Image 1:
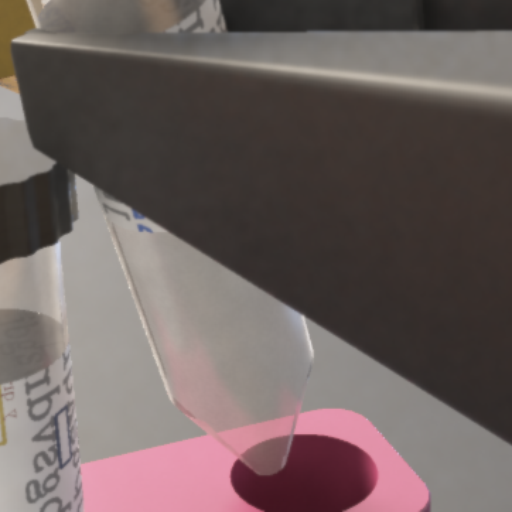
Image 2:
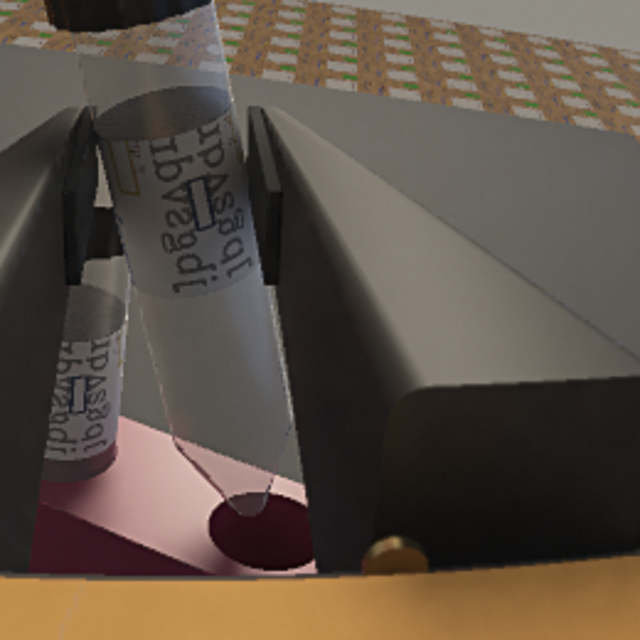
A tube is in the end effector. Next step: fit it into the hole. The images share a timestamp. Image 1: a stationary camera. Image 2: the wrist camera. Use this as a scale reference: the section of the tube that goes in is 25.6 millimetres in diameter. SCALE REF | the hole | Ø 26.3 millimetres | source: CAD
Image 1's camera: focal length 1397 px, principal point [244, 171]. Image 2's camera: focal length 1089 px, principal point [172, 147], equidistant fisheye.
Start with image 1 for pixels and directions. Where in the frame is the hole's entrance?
[303, 473]
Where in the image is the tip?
[268, 461]
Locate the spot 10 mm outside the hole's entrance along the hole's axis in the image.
[302, 425]
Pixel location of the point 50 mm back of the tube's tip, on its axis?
[200, 242]
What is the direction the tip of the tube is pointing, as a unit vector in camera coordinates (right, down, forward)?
[0.23, 0.80, 0.55]
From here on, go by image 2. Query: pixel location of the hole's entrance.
[267, 530]
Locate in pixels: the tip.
[250, 506]
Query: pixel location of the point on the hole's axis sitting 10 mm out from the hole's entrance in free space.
[274, 495]
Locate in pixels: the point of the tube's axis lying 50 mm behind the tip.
[208, 317]
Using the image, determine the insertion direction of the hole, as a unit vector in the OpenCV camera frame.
[-0.09, 0.92, 0.37]
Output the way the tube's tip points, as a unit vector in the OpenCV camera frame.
[0.20, 0.91, 0.37]
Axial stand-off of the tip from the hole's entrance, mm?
3 mm
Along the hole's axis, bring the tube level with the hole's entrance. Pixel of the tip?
[248, 515]
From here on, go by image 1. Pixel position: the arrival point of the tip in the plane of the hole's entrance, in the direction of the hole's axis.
[269, 474]
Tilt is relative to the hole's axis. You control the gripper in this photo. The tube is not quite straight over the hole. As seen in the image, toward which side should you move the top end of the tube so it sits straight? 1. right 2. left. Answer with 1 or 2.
1
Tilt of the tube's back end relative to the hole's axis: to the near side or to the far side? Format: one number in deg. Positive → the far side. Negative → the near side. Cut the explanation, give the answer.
-13
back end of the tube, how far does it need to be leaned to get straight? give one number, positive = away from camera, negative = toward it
+13°
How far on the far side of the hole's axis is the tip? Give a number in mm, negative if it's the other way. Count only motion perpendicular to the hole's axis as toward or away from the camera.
0
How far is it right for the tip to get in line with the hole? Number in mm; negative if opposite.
6
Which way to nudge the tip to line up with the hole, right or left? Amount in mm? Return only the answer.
right, 6 mm
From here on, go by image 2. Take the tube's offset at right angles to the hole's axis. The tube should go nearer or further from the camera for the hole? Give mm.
Nearer, 4 mm.
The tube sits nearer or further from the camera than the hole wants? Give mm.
Further, 4 mm.
